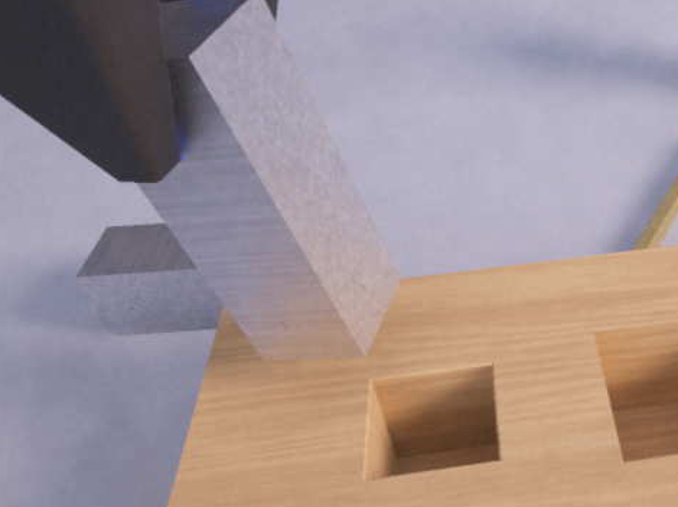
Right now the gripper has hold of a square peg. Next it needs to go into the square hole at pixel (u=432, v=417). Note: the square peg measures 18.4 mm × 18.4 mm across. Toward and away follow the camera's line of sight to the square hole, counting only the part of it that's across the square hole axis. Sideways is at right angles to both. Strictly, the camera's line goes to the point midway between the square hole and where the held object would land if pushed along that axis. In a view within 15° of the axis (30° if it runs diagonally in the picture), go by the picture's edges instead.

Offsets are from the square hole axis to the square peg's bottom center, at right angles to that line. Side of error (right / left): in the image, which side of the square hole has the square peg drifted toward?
Left
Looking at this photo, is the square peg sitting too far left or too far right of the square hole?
It's sitting too far left.
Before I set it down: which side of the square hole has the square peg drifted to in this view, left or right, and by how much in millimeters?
Left, 10.5 millimeters
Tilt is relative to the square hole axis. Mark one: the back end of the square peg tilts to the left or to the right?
left
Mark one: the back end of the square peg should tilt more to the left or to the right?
right
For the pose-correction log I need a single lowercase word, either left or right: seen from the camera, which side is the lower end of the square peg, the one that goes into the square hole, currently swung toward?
right
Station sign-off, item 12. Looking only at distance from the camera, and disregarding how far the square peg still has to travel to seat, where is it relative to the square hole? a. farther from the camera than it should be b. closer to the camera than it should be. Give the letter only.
a
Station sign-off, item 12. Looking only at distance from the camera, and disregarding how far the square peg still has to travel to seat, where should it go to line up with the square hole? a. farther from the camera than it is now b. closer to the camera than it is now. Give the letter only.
b
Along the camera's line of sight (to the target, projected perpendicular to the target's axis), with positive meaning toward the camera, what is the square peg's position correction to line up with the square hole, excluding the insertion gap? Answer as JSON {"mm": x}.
{"mm": 19.6}
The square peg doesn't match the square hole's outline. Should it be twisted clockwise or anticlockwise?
anticlockwise
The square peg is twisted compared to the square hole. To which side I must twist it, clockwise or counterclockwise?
Counterclockwise
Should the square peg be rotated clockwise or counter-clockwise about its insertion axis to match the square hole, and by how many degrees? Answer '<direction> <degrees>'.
counter-clockwise 18
